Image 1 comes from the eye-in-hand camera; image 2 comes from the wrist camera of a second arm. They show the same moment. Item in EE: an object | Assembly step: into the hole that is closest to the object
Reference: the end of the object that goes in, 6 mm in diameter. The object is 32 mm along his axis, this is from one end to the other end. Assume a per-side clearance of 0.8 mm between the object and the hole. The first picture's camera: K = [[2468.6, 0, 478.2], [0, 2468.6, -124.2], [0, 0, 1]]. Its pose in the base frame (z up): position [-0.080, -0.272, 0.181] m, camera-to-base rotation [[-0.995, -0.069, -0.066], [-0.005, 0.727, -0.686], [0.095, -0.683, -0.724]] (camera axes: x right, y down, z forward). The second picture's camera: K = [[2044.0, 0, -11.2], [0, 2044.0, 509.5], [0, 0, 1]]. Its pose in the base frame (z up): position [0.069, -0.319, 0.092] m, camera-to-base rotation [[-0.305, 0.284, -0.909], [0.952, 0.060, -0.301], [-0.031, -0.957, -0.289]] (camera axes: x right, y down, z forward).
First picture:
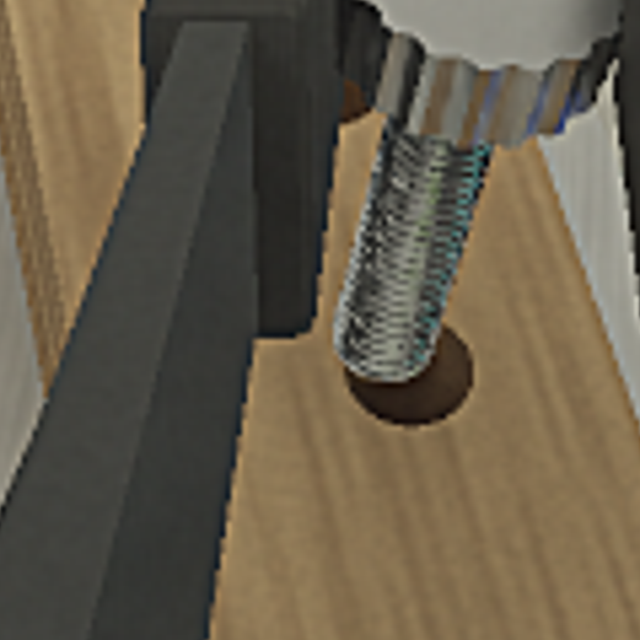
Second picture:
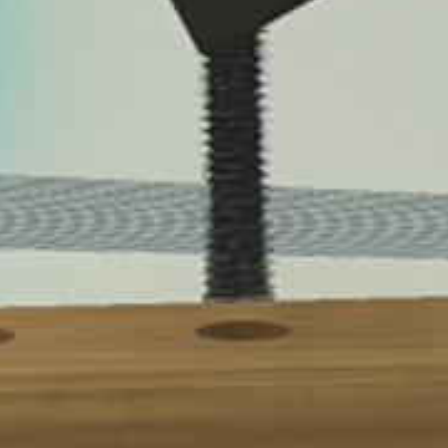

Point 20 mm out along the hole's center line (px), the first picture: (438, 160)
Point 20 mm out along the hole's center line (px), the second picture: (243, 71)
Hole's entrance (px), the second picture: (242, 330)
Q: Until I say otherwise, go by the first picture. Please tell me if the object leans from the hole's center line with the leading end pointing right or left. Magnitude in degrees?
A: 5 degrees left
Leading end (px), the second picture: (238, 299)
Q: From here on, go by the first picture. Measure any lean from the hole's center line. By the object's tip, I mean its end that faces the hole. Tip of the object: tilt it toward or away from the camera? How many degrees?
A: Away, 3°
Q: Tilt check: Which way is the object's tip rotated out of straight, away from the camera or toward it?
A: The tip is rotated 3° toward the camera.
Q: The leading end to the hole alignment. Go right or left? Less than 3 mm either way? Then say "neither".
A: neither
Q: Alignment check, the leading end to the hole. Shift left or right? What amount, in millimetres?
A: 1.8 mm right
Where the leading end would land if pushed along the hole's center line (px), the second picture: (238, 335)
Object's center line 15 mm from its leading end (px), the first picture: (428, 175)
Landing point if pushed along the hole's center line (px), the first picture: (378, 367)
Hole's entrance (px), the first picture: (409, 368)
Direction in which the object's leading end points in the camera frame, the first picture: [-0.19, 0.71, 0.68]
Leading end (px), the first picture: (381, 340)
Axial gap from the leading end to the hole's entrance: 2.8 mm
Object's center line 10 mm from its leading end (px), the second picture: (235, 168)
